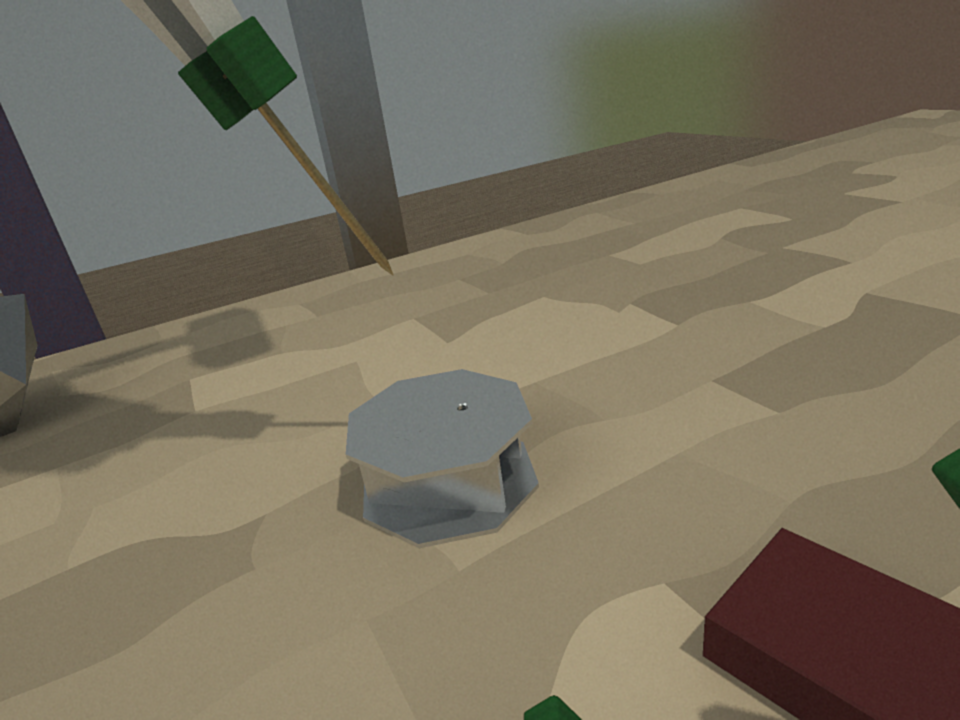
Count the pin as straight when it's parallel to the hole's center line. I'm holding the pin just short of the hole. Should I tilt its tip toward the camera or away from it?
Toward the camera.
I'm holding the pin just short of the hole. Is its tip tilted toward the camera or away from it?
Away from the camera.
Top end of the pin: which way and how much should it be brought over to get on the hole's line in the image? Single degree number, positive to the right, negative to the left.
25.0°
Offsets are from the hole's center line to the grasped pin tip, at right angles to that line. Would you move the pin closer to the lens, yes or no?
Yes
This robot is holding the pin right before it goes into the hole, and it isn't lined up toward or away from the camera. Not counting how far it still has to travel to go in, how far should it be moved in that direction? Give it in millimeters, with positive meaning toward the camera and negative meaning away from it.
+22.1 mm
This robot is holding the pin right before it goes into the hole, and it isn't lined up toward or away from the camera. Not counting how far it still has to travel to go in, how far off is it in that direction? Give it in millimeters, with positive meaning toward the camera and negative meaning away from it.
-22.1 mm
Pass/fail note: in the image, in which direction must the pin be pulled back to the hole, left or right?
Right
